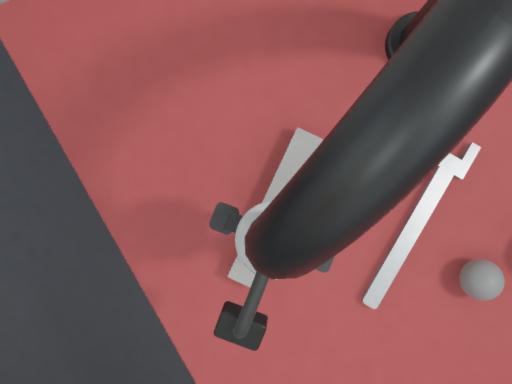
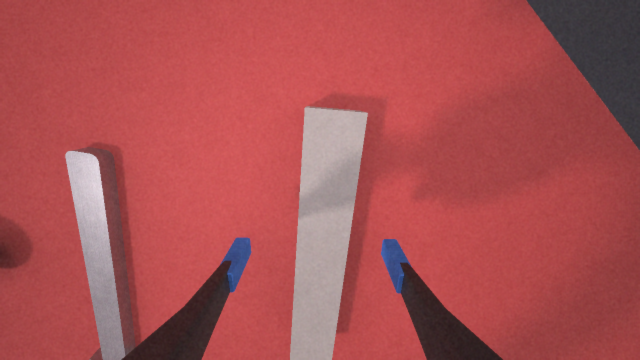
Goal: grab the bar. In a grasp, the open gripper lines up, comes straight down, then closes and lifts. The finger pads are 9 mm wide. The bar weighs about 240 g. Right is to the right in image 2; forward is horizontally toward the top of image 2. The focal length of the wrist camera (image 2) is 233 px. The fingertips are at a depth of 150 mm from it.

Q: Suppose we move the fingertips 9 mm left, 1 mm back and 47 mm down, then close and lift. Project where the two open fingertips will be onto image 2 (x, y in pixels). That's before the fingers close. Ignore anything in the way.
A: [256, 213] and [356, 214]

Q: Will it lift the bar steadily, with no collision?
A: Yes
